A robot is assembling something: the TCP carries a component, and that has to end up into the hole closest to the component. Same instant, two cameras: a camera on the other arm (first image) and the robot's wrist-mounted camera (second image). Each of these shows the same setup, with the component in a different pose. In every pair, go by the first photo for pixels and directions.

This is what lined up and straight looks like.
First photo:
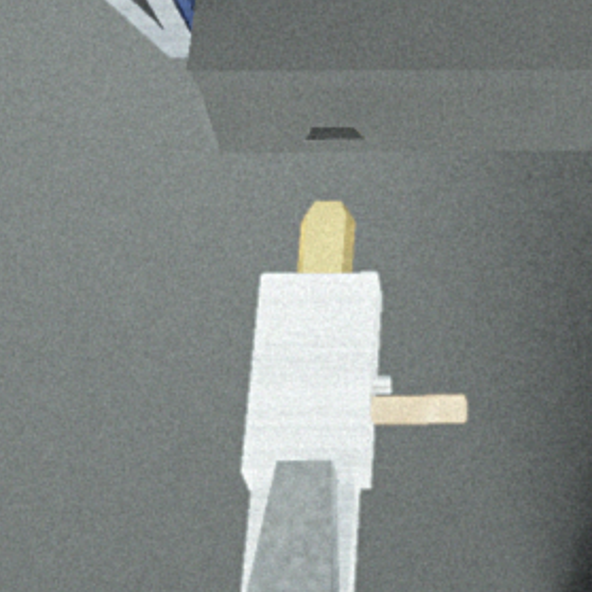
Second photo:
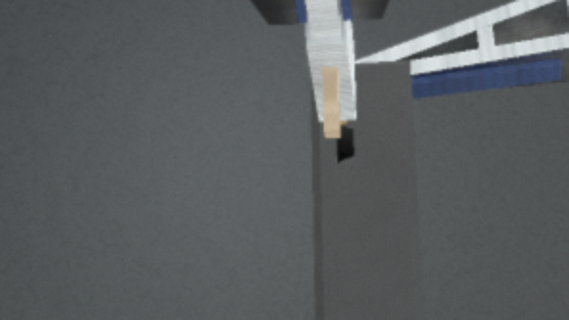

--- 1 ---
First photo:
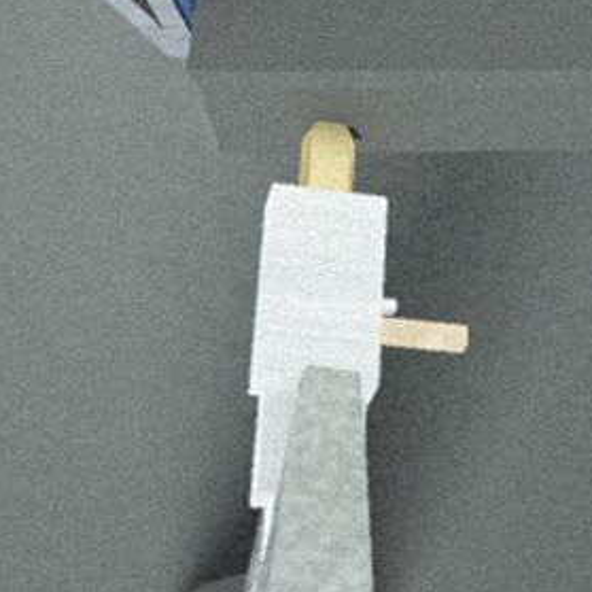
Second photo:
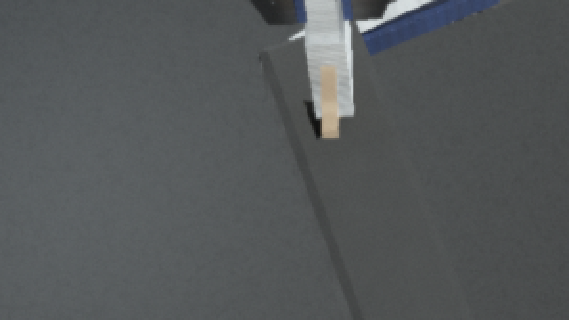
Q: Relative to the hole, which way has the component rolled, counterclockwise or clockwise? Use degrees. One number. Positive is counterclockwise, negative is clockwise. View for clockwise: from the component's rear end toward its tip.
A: -17
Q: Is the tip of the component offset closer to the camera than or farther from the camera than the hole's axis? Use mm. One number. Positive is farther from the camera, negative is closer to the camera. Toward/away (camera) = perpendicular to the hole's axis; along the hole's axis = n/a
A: -3.0
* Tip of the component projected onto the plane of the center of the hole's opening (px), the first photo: [331, 119]

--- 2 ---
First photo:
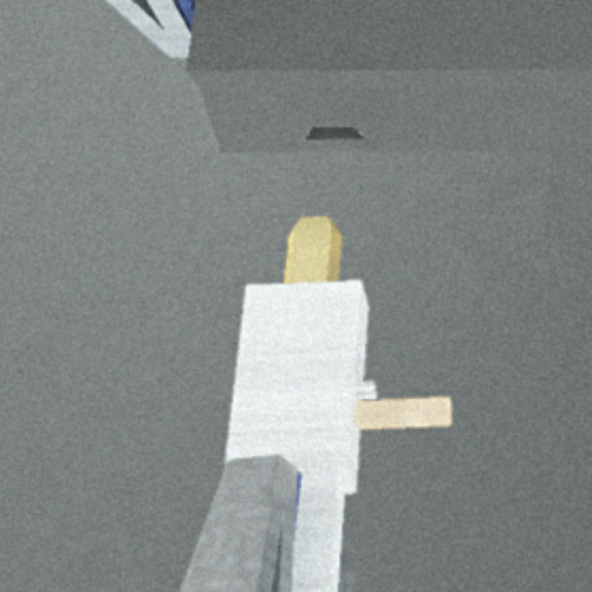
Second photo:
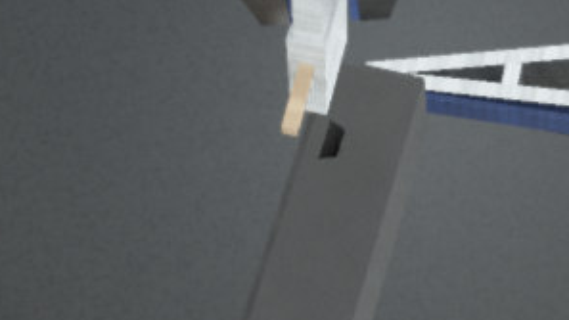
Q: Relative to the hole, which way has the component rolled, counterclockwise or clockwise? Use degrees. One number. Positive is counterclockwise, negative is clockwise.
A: 3
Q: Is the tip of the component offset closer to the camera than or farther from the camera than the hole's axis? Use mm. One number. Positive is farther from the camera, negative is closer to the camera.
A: 1.9
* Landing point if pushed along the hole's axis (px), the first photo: [321, 142]

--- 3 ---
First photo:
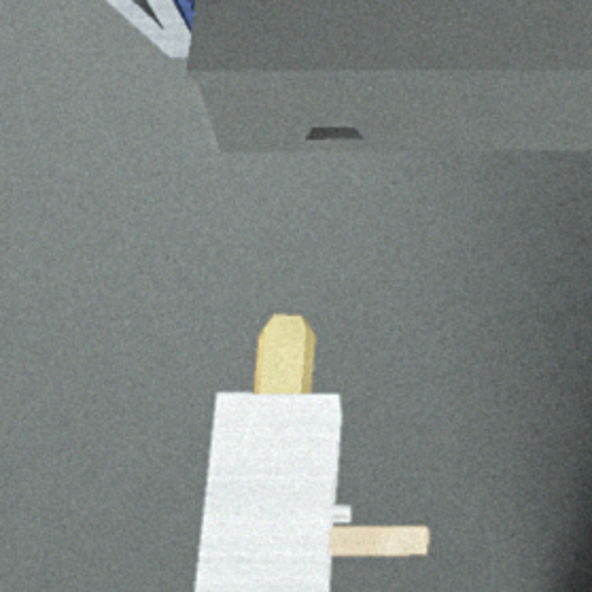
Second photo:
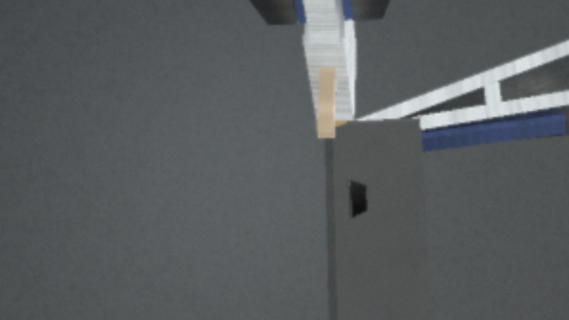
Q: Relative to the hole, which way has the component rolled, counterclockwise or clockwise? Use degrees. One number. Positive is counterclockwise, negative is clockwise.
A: -3
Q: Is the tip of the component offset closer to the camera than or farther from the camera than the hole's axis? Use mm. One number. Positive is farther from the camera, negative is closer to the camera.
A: 1.7
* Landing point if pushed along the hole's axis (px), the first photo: [303, 140]

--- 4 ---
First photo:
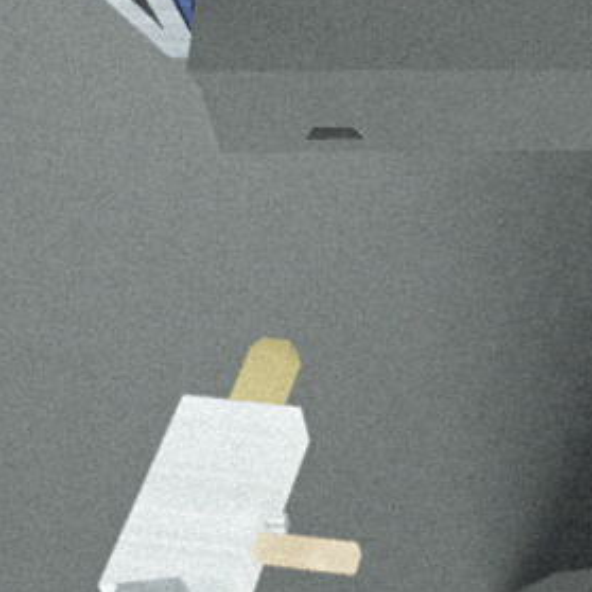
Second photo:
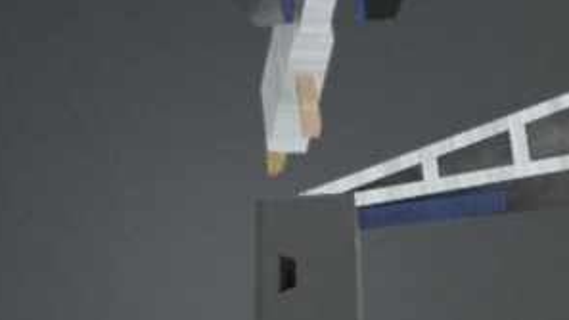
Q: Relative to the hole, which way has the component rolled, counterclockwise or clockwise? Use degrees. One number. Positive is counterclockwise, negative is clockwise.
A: 5
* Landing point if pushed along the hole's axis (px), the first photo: [296, 133]
